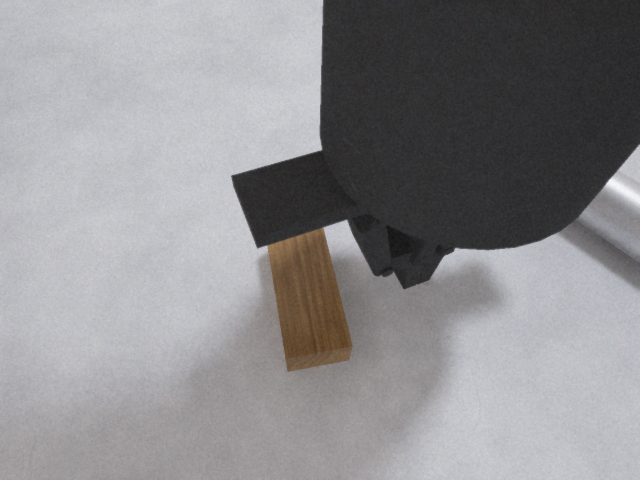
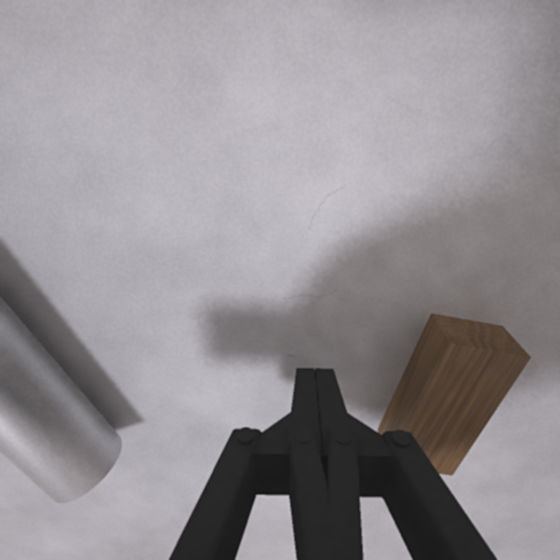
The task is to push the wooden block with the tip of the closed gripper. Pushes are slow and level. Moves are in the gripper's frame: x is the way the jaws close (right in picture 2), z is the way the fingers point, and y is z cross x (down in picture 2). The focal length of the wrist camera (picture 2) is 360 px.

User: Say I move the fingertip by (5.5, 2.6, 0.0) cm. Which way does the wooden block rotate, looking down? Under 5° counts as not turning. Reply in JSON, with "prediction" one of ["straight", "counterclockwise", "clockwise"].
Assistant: {"prediction": "counterclockwise"}

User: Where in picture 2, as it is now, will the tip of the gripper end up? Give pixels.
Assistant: (457, 441)

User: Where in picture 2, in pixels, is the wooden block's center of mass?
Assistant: (442, 398)

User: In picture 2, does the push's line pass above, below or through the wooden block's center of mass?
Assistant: Below it

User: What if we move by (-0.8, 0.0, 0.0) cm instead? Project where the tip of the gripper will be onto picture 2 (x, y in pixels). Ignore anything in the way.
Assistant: (291, 387)

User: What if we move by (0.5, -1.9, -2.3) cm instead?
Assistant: (340, 400)

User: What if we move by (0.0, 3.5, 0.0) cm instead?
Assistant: (309, 454)

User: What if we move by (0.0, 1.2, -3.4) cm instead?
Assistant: (317, 509)
